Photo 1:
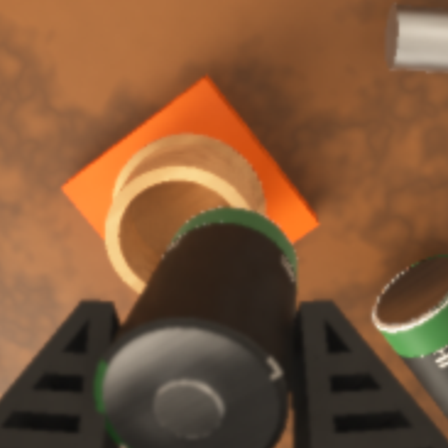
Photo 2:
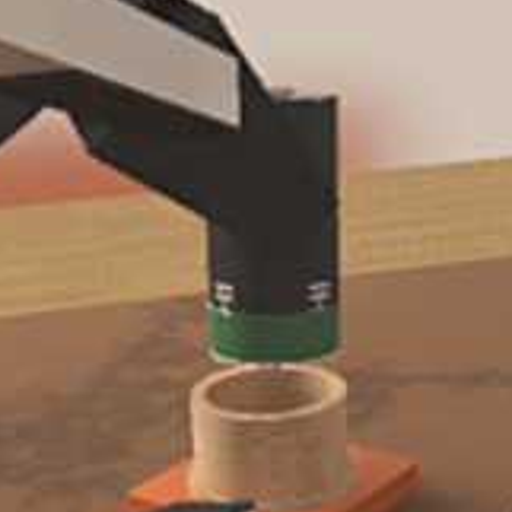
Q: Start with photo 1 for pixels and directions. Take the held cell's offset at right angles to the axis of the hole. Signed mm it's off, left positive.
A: -11.4 mm

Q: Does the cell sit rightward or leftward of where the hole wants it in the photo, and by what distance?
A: Rightward, 11.4 mm

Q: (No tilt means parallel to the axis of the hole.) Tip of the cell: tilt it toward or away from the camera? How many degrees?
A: Toward, 2°

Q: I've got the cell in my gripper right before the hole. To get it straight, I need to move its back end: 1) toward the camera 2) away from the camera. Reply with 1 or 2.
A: 2

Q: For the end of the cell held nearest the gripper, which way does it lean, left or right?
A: left

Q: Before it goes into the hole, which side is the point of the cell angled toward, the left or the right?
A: It's angled toward the right.

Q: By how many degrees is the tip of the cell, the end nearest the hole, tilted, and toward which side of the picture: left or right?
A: 5° to the right
